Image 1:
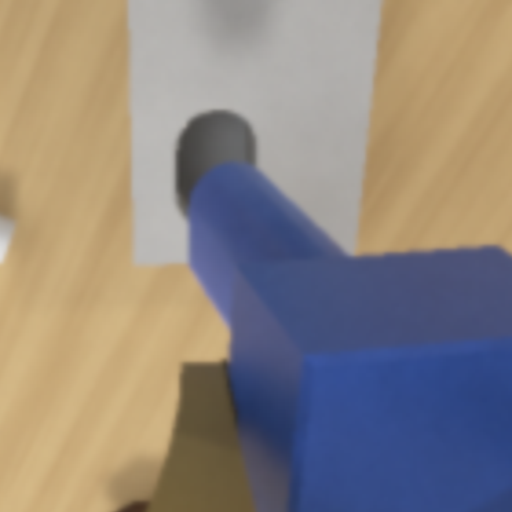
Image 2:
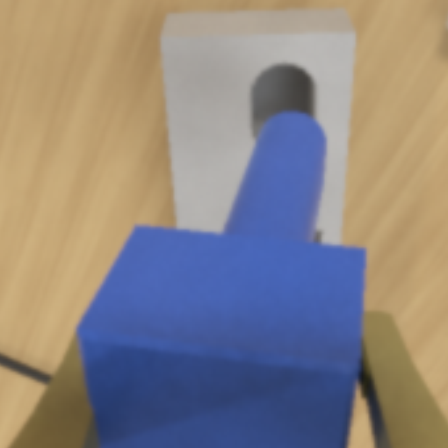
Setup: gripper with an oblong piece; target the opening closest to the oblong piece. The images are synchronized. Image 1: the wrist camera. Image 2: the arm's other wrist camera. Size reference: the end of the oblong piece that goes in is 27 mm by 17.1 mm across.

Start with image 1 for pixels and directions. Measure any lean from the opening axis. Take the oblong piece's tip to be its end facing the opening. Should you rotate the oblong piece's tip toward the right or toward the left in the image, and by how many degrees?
Toward the right, 10.3°
